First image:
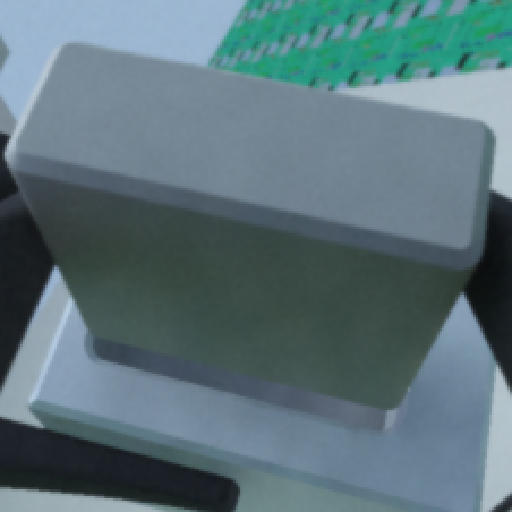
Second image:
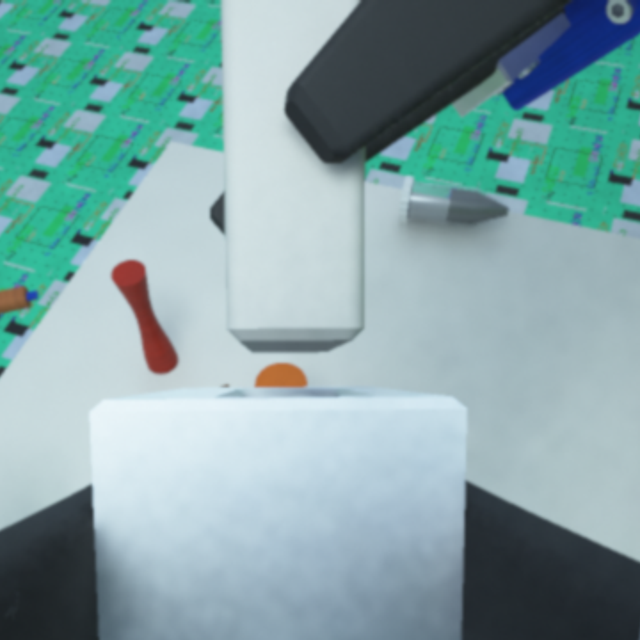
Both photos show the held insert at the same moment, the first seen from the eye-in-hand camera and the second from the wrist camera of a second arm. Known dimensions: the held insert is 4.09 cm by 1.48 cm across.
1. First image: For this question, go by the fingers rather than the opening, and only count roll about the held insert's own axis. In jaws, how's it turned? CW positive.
+15°
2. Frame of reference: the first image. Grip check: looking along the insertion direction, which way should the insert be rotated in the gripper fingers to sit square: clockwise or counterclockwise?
Counterclockwise
